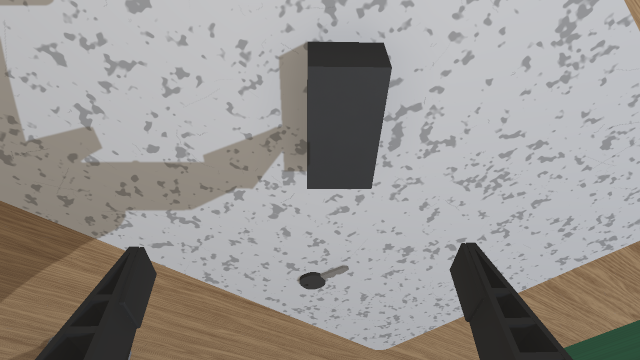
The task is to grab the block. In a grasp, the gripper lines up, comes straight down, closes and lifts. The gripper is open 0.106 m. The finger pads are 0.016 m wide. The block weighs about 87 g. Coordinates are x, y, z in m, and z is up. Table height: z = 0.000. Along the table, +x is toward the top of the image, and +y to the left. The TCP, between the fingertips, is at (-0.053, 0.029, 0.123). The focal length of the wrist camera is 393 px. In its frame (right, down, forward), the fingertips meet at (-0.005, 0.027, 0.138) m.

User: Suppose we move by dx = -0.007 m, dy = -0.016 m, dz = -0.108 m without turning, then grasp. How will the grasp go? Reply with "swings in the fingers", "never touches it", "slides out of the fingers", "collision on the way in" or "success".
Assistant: success

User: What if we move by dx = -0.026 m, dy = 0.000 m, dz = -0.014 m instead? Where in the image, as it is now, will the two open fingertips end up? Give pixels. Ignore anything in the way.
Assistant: (179, 267) and (430, 263)

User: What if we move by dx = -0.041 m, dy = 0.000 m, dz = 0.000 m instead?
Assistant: (180, 317) and (431, 313)
